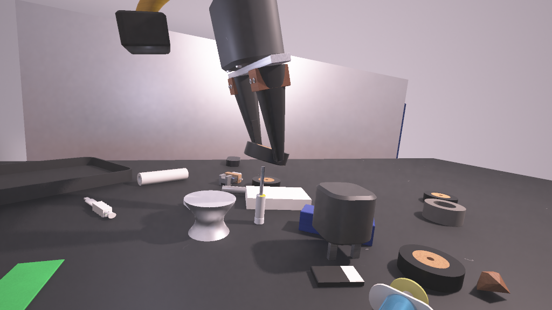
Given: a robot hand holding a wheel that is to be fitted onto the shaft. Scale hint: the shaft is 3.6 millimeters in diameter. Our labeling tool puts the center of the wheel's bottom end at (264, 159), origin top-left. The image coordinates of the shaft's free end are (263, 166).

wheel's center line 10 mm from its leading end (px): (267, 150)
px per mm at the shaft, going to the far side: 0.2
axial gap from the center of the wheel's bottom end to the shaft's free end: 7.1 mm
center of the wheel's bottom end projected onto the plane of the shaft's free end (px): (264, 166)
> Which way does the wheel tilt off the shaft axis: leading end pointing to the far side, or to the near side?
near side
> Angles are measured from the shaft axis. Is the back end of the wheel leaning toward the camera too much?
No
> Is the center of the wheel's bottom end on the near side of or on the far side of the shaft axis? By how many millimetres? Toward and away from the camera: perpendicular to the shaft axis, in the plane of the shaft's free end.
Hard to tell from this view: probably between 4.0 mm to the near side and 17.0 mm to the far side. I'd look again from closer, or from another side.
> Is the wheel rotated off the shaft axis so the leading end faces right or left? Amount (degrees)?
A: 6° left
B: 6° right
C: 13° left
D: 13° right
C
